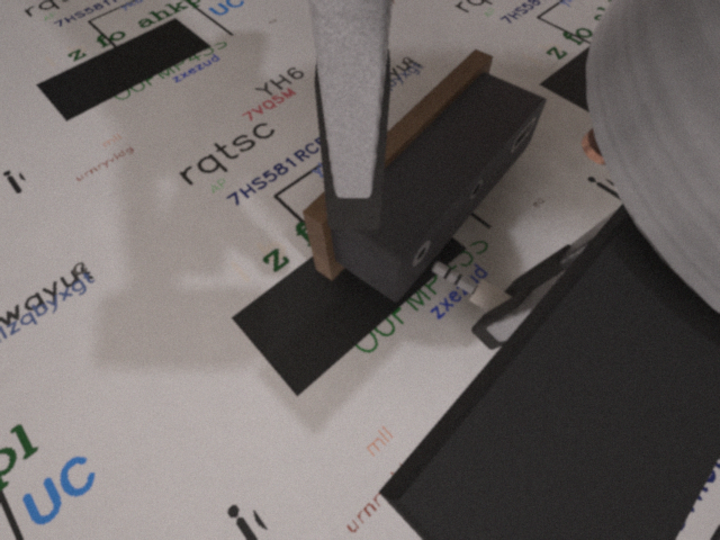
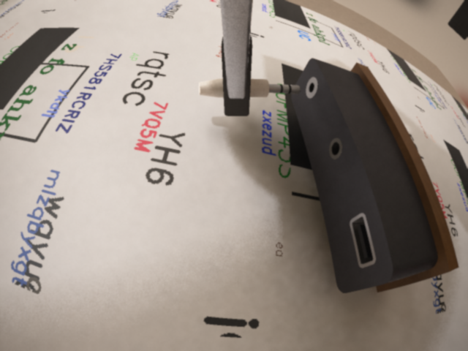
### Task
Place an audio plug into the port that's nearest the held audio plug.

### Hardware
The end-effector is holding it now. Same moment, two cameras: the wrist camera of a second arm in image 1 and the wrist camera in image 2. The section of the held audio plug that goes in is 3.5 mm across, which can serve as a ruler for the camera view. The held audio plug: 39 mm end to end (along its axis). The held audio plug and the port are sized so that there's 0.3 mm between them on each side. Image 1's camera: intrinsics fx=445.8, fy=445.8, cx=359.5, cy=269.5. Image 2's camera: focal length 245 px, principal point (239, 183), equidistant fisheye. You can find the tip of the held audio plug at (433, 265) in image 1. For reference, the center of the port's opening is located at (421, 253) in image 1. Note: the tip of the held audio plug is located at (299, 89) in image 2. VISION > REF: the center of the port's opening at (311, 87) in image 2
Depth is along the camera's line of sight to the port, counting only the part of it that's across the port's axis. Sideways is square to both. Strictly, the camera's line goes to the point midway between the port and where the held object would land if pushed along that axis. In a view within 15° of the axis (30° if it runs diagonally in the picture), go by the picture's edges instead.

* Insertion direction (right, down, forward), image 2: [0.96, 0.06, 0.27]
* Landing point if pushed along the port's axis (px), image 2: (309, 92)
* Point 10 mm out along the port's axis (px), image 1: (450, 271)
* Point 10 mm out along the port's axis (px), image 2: (289, 82)

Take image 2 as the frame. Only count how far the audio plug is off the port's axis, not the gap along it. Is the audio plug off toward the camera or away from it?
away
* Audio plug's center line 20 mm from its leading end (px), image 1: (494, 300)
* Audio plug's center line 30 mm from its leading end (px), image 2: (223, 88)
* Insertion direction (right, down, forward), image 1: [-0.78, -0.53, 0.34]
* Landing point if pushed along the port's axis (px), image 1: (421, 257)

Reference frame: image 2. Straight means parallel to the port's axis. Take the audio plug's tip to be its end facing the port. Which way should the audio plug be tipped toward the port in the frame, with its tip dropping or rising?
dropping

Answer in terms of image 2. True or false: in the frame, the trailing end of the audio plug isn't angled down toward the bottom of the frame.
False

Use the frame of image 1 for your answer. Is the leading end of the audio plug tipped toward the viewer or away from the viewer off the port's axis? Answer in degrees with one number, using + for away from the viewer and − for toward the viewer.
-9
